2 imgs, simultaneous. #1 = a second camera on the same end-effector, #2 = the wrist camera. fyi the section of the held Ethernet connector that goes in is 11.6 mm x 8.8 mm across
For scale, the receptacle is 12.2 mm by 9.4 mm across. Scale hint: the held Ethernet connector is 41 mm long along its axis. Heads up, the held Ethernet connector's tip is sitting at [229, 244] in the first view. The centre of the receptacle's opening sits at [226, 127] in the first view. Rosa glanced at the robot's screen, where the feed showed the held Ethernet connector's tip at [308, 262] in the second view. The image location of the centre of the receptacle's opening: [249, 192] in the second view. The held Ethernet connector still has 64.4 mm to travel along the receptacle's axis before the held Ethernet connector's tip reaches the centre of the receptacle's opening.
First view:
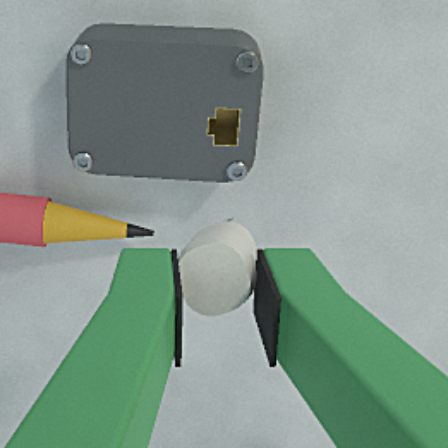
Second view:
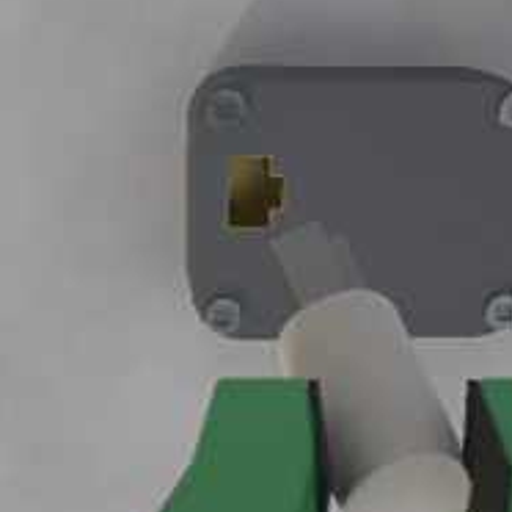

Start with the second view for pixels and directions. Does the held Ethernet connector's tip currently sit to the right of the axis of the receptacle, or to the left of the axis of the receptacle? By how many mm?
0.0 mm

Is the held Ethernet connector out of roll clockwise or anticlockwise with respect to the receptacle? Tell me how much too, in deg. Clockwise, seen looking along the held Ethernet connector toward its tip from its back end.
anticlockwise, 27°

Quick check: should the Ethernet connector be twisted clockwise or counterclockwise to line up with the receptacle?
clockwise

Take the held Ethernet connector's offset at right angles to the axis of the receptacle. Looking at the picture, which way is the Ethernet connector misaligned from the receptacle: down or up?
Up

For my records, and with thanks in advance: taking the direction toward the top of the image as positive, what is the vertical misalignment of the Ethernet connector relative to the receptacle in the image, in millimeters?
+4.5 mm

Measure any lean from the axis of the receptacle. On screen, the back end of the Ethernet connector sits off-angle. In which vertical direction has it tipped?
Down

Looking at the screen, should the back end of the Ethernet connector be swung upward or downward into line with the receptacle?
upward

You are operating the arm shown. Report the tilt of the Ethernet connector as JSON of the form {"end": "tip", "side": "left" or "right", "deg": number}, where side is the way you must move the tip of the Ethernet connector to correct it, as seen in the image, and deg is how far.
{"end": "tip", "side": "right", "deg": 6}

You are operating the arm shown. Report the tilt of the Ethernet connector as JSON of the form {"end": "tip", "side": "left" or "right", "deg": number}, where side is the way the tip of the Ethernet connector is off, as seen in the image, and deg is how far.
{"end": "tip", "side": "left", "deg": 6}
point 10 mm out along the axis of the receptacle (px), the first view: [227, 139]
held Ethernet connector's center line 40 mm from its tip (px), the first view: [213, 278]
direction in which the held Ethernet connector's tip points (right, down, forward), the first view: [0.21, -0.06, 0.98]
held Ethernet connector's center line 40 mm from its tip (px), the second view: [406, 497]
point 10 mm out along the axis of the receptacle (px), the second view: [256, 204]
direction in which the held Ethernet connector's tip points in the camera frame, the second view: [-0.21, -0.58, 0.79]
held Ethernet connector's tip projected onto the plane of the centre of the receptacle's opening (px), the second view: [250, 167]
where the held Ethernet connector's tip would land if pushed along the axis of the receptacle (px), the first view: [225, 140]

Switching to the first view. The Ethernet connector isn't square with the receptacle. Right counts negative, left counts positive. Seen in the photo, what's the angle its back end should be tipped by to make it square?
-4°

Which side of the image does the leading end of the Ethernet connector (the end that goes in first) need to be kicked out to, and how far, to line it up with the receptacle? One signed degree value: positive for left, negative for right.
4°
